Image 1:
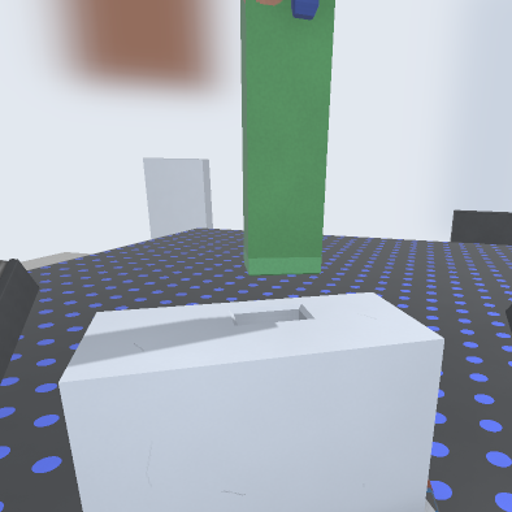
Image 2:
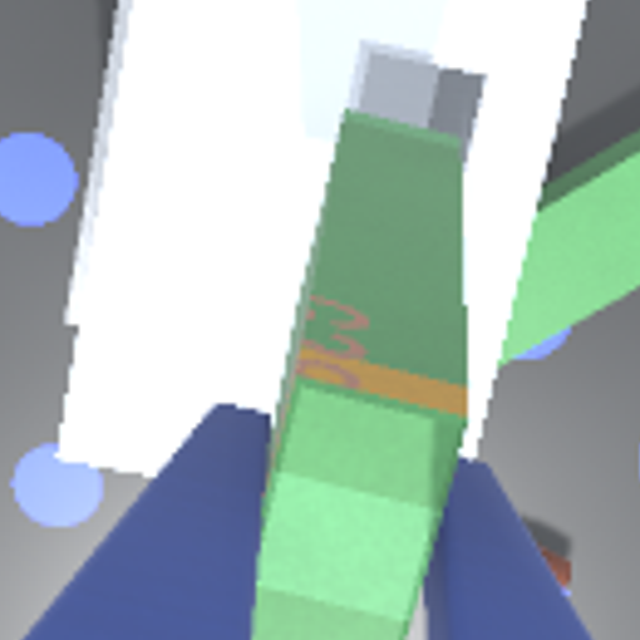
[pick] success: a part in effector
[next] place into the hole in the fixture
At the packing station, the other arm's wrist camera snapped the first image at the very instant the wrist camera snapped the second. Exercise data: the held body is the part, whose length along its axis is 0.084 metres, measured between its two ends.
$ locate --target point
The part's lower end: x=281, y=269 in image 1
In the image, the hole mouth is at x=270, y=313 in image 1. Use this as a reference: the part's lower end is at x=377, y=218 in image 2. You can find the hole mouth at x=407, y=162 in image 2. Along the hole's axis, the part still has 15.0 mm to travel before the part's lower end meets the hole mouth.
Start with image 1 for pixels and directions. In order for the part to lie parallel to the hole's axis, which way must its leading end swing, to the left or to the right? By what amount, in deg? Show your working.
Leading end at x=281, y=269
50 mm back along its center line: x=285, y=83
If it were straight, that would be at x=280, y=84
The difference has a component of 4.8 px to the right
At about 3.84 px/mm, that's 4.8 / 3.84 = 1.2 mm
Its tail end leans asin(1.2 / 50) = 1° that way, so its leading end points to the left
So: Right, 1°
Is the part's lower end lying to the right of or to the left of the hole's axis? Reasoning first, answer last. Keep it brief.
Leading end at x=281, y=269, hole at x=270, y=313
Gap along the axis ≈ 15.0 mm
Pushed straight in, it lands at x=282, y=316
Its miss has a component of 11.3 px to the right
Scale that way ≈ 3.2 px/mm
Offset = 11.3 / 3.2 = 3.5 mm
So: Right
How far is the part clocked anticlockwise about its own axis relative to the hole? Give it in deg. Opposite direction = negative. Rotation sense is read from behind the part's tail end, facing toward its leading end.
-2
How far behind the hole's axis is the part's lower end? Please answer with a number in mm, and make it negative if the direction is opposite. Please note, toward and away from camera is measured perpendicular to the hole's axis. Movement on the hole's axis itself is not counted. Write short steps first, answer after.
Image 1: leading end at x=281, y=269, hole at x=270, y=313
Image 2: leading end at x=377, y=218, hole at x=407, y=162
Let g be the gap along the axis, d the offset away from image 1's camera, and s the offset to the right in image 1
s ≈ 3.5 mm
In image 1 it looks 13.3 mm out along the axis: 0.95 g + 0.33 d = 13.3
In image 2 it looks -4.2 mm across the axis (right is positive): 0.81 d - 0.58 s = -4.2
Solving: g = 14.9 mm, d = -2.7 mm
So: -2.7
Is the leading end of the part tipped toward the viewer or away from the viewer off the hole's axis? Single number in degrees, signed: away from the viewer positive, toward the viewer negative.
3
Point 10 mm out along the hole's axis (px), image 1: x=270, y=283
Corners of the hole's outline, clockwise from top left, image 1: x=233, y=310, x=298, y=305, x=309, y=317, x=238, y=323
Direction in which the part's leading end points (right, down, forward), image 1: [-0.05, 0.93, 0.36]
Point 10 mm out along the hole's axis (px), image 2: x=412, y=185
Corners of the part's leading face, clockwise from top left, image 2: x=348, y=113, x=454, y=140, x=405, y=318, x=303, y=293
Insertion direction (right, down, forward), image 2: [-0.01, -0.39, 0.92]
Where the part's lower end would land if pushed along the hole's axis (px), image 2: x=372, y=182
